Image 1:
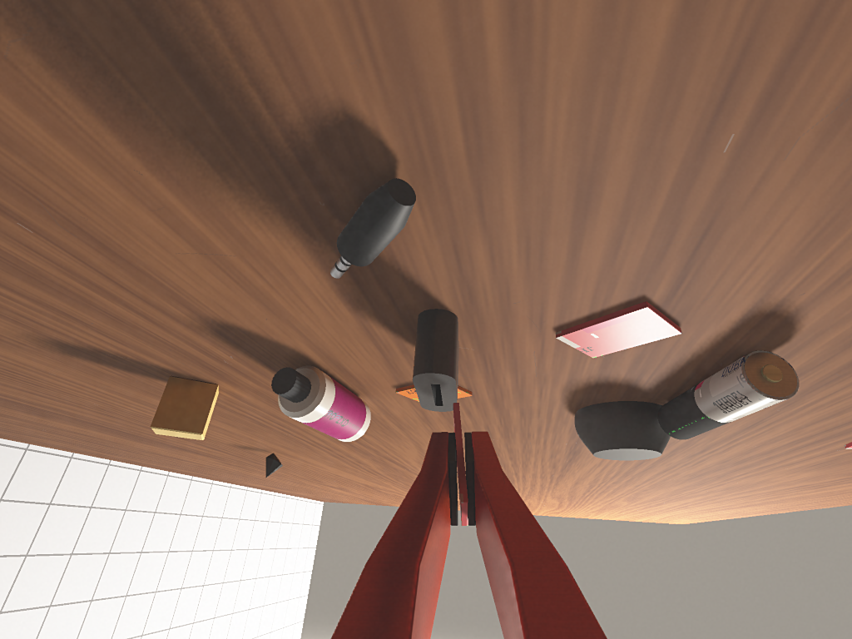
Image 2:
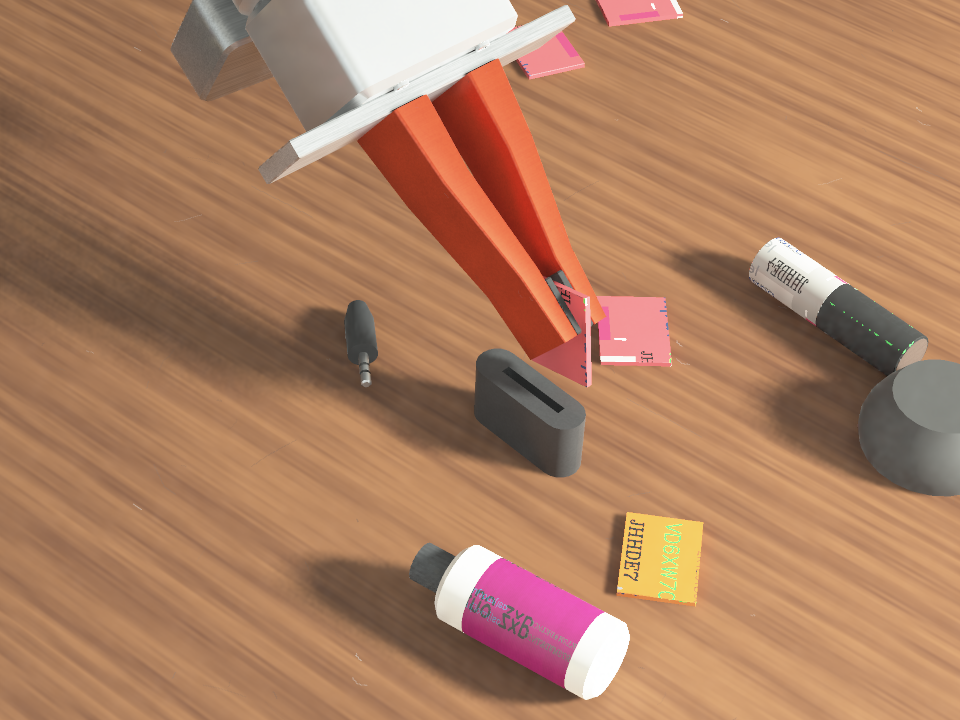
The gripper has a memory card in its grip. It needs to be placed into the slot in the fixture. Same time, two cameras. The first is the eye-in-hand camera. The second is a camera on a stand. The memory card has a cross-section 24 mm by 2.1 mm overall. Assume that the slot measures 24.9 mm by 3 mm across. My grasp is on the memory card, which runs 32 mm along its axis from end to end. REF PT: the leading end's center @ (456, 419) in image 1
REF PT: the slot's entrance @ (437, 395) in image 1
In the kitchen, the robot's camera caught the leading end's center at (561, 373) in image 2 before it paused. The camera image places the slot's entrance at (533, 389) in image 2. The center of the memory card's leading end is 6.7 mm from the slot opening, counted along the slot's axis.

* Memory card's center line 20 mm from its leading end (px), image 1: (461, 475)
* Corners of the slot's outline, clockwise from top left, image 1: (430, 384), (439, 384), (443, 406), (435, 405)
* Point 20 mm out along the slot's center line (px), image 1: (434, 454)
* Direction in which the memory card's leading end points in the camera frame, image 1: [-0.03, -0.75, 0.66]
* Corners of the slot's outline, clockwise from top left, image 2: (501, 371), (508, 366), (564, 408), (558, 413)
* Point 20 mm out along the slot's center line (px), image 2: (536, 345)
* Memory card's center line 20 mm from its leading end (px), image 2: (559, 318)
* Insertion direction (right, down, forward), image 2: [-0.03, 0.70, 0.71]
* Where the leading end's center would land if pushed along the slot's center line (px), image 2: (560, 387)
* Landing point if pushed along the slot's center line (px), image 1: (457, 401)

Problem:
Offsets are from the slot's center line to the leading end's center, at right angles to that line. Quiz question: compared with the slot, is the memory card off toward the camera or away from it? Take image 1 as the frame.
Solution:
Away from it

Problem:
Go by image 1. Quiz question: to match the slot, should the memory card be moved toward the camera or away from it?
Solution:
Toward it

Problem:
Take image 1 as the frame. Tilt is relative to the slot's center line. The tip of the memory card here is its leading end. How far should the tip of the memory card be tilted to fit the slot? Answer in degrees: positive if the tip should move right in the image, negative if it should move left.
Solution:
+6°

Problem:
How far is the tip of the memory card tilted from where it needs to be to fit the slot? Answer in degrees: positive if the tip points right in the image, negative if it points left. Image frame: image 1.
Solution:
-6°

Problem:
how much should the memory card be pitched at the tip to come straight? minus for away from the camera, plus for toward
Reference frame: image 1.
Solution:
+13°

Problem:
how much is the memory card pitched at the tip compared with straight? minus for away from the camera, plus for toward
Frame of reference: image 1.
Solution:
-13°

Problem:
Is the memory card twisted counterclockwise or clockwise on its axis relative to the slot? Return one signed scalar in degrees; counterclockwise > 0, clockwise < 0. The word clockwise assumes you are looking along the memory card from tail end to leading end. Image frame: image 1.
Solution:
0

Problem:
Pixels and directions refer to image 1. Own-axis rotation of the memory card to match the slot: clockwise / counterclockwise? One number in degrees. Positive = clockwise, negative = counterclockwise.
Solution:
0

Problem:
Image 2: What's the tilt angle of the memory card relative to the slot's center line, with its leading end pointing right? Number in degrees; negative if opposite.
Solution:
6

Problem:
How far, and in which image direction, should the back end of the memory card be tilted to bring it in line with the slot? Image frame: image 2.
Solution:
6° to the right

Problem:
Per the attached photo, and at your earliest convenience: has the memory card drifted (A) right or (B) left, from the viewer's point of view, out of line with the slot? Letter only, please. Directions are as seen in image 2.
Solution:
A

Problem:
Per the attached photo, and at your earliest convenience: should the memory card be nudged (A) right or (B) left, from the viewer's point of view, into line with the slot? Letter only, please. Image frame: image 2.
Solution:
B

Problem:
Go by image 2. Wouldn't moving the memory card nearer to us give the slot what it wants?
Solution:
Yes
